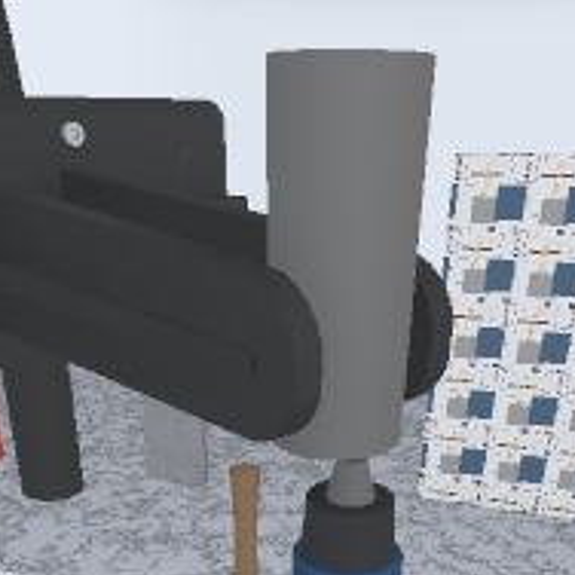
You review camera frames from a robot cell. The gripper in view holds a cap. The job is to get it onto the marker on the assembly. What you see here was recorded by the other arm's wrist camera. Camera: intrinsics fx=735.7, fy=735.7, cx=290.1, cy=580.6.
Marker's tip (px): x=352, y=457
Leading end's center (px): x=334, y=435
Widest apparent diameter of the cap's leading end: 131 px
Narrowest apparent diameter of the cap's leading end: 49 px
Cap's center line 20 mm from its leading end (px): x=340, y=292
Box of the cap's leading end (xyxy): [268, 412, 399, 461]
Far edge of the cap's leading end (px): x=335, y=412
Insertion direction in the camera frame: [-0.01, 0.85, 0.53]
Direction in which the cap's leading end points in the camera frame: [-0.01, 0.84, 0.54]
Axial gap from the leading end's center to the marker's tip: 3.4 mm
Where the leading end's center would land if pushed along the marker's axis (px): x=333, y=457
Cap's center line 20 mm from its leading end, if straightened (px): x=339, y=292
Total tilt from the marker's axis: 1 deg
